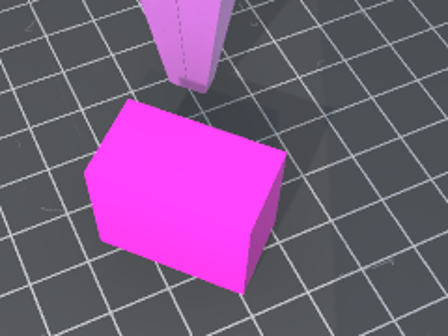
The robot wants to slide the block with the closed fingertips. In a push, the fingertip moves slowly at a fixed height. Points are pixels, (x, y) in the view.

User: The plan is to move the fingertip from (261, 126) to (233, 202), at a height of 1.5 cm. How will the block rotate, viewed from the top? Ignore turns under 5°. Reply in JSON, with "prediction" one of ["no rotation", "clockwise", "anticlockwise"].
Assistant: {"prediction": "clockwise"}
